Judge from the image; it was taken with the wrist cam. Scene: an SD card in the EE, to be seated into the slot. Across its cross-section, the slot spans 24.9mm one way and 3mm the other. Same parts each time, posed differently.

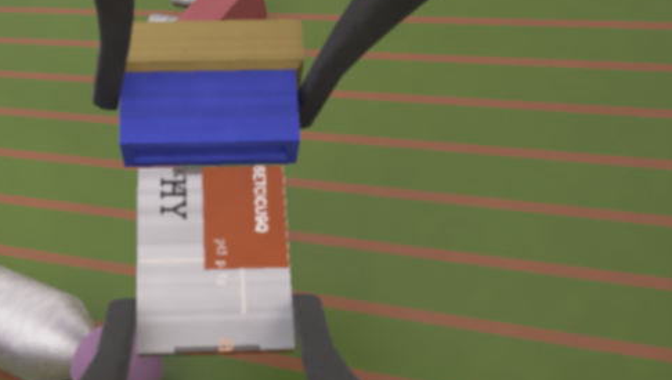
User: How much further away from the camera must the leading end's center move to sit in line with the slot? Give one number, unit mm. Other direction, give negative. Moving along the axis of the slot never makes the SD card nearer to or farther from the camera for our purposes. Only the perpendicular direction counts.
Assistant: 0

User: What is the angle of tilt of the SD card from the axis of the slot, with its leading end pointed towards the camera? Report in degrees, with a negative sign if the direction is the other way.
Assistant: 0

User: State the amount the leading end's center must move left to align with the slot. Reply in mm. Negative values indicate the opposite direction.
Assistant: 0

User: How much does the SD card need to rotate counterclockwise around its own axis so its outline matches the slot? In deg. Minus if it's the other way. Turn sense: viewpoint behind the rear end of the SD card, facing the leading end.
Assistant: 0

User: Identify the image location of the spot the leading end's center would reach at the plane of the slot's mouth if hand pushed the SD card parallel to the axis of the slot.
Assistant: [210, 154]

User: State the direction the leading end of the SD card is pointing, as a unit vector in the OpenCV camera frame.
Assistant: [-0.04, -0.93, 0.35]

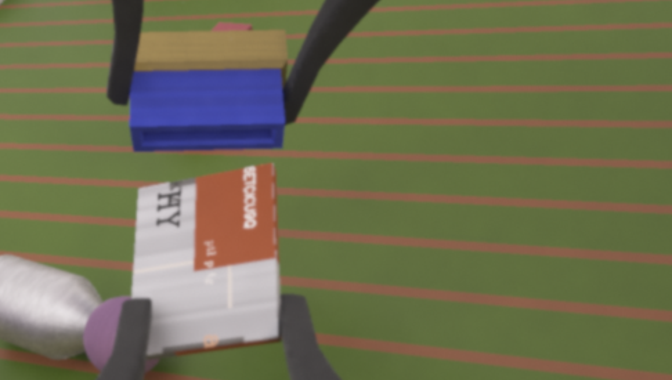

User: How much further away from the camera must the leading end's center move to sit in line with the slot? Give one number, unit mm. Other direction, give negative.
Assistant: 12

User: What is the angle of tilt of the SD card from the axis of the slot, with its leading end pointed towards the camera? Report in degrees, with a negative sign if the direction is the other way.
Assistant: 0

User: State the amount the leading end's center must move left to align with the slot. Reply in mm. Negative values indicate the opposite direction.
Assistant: -1

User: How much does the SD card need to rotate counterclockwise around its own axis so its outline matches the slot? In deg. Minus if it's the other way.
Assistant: -18

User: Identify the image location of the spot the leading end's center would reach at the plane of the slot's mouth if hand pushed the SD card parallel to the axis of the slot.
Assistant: [203, 94]

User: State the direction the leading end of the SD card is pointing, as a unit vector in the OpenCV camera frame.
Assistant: [-0.01, -0.88, 0.47]

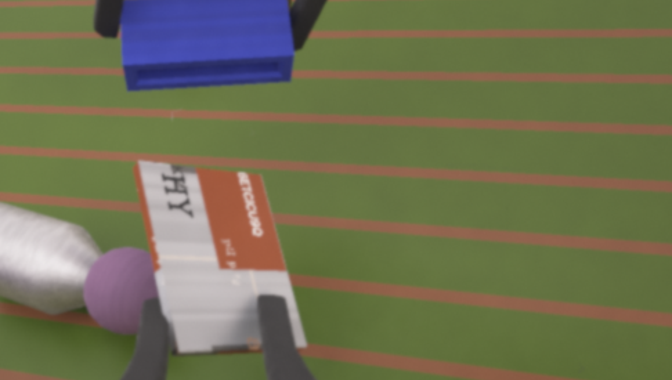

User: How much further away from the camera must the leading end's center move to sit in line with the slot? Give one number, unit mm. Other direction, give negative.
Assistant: 1

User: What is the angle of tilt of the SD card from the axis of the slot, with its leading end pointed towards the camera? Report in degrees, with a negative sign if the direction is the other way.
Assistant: 1

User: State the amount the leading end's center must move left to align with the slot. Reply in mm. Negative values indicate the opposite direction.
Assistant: -3

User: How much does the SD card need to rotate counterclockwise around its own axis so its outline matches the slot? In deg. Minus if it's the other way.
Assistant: 32

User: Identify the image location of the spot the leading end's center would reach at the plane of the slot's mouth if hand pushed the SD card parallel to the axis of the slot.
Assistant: [191, 70]

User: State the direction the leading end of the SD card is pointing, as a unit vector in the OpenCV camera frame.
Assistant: [-0.23, -0.92, 0.32]

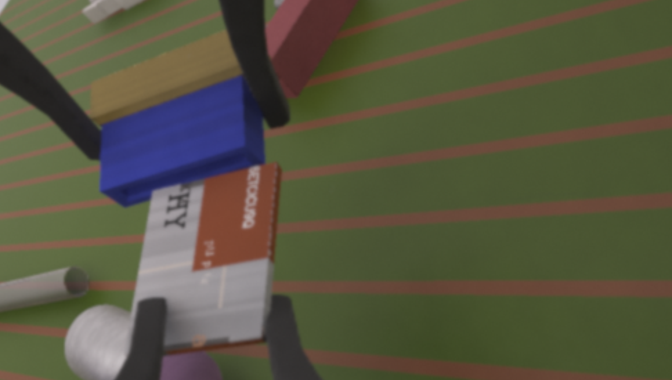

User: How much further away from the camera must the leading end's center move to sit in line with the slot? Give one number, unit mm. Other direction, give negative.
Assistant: 4

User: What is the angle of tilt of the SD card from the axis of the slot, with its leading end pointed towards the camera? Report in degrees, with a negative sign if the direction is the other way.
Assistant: -7

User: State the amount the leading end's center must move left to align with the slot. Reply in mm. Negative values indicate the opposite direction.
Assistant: 6

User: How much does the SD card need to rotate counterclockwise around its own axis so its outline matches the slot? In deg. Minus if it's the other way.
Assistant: 1

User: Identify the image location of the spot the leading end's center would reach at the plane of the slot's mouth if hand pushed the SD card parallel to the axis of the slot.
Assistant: [215, 166]

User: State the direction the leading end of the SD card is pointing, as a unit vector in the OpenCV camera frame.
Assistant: [0.09, -0.88, 0.47]

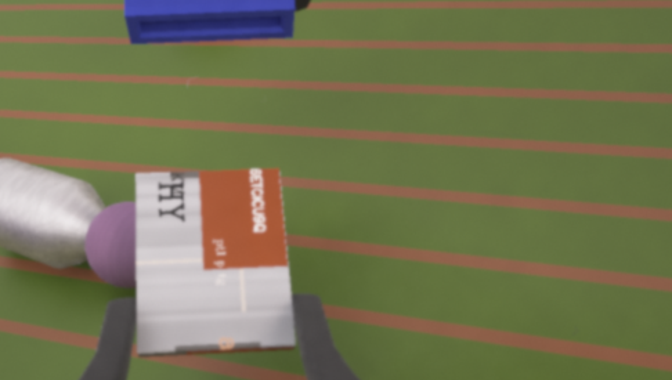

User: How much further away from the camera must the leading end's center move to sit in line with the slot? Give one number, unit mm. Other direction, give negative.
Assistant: -3

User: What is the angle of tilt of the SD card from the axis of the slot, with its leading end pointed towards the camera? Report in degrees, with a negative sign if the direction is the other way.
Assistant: -3

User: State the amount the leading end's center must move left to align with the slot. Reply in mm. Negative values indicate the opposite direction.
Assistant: -1

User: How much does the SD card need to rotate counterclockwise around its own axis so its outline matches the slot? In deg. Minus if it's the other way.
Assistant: 2

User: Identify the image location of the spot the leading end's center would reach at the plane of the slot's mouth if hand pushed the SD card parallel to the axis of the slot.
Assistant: [204, 37]

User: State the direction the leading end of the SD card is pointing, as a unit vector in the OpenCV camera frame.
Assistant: [-0.06, -0.91, 0.41]
